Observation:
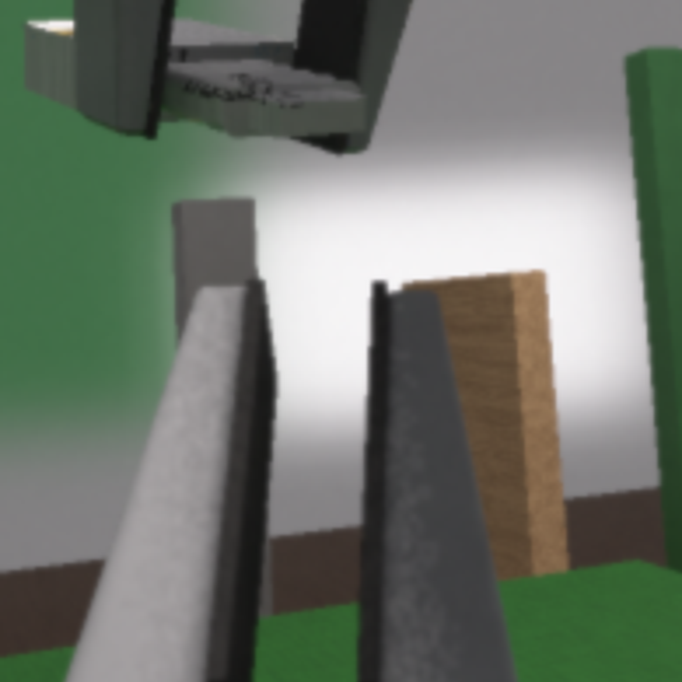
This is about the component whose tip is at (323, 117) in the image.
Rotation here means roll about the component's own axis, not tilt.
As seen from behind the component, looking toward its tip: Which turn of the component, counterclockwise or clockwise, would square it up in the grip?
Counterclockwise
